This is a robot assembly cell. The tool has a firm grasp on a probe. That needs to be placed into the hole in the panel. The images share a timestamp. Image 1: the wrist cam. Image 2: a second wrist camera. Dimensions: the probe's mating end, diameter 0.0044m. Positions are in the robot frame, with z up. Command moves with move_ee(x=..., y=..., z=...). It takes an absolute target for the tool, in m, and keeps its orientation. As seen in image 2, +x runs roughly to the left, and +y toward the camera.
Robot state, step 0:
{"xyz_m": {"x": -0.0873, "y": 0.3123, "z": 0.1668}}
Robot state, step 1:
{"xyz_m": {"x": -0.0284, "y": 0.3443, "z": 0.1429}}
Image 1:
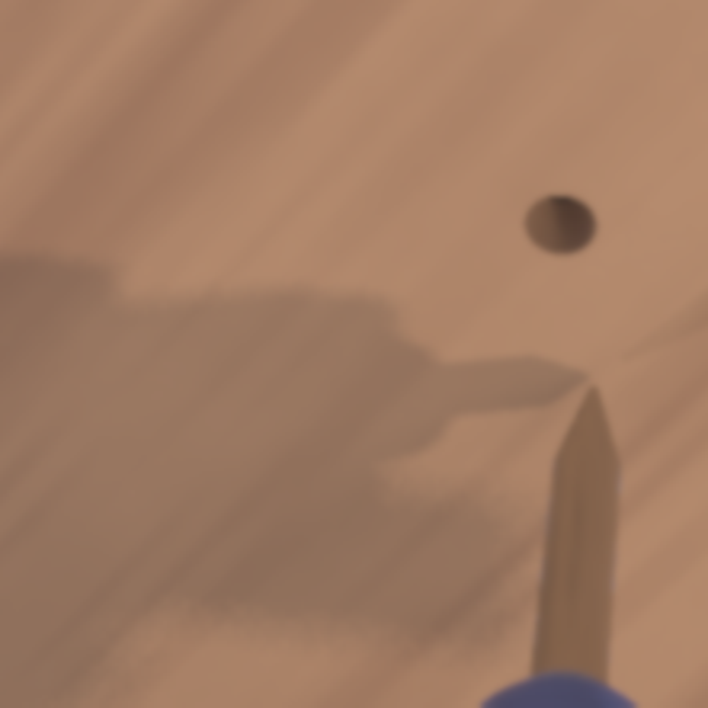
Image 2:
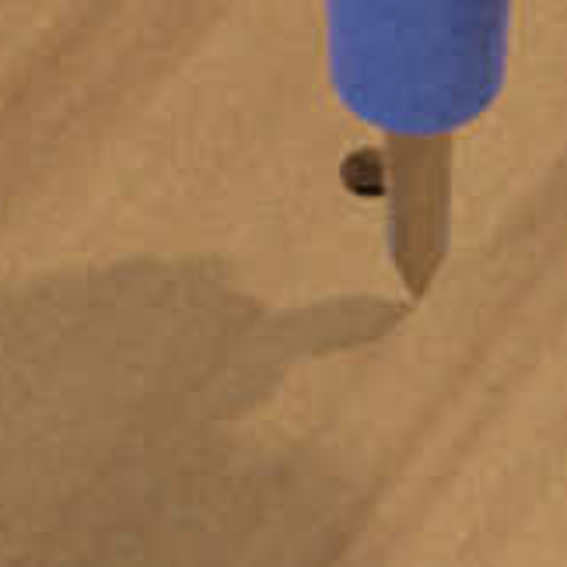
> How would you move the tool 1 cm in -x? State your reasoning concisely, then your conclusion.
Now at {"x": -0.0284, "y": 0.3443, "z": 0.1429}
Move by {"x": -0.0100, "y": 0.0000, "z": 0.0000}
x: -0.0284 - 0.0100 = -0.0384
y: 0.3443 + 0.0000 = 0.3443
z: 0.1429 + 0.0000 = 0.1429
Final answer: move_ee(x=-0.0384, y=0.3443, z=0.1429)
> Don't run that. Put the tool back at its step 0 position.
move_ee(x=-0.0873, y=0.3123, z=0.1668)
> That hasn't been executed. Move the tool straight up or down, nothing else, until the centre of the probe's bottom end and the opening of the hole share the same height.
move_ee(x=-0.0284, y=0.3443, z=0.1417)
